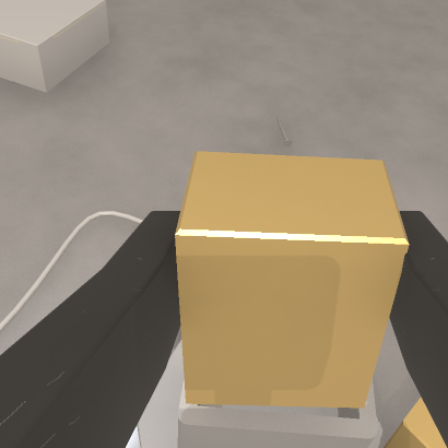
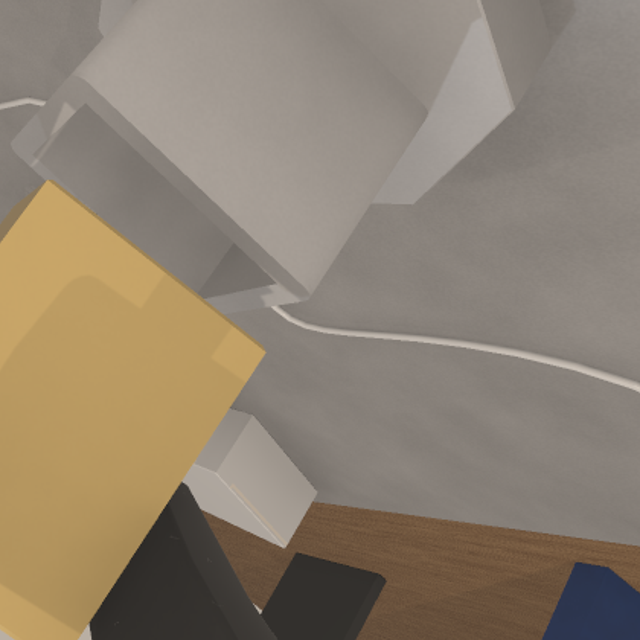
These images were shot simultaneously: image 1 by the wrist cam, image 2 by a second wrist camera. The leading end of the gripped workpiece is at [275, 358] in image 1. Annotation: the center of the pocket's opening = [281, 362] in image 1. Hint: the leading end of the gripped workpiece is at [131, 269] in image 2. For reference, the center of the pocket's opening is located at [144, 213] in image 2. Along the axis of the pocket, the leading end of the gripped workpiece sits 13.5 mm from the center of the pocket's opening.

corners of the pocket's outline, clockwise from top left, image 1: [211, 312], [352, 325], [359, 419], [197, 405]
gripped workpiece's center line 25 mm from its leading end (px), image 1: [281, 302]
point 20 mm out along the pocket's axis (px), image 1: [289, 331]
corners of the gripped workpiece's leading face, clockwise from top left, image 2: [20, 205], [53, 179], [262, 345], [192, 339]
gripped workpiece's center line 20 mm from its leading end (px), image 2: [70, 354]
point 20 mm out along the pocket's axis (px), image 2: [88, 287]
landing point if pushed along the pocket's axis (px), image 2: [169, 218]
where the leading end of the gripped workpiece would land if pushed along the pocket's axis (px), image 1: [270, 378]

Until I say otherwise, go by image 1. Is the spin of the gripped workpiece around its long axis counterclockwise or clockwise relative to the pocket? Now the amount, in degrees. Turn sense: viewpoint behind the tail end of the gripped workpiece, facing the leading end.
1° counterclockwise

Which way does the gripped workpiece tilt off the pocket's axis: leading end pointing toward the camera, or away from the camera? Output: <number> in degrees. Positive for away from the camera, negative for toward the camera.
-7

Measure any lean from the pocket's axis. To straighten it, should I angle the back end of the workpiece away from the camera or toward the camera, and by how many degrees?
Toward the camera, 7 degrees

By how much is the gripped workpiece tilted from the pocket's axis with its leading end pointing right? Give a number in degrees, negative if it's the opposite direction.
6

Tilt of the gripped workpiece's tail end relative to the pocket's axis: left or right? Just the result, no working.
left

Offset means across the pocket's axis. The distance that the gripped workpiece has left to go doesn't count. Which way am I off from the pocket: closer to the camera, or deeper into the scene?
Closer to the camera.

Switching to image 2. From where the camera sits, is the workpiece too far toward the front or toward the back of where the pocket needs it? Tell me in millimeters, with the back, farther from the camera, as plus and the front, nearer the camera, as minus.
-4.4 mm
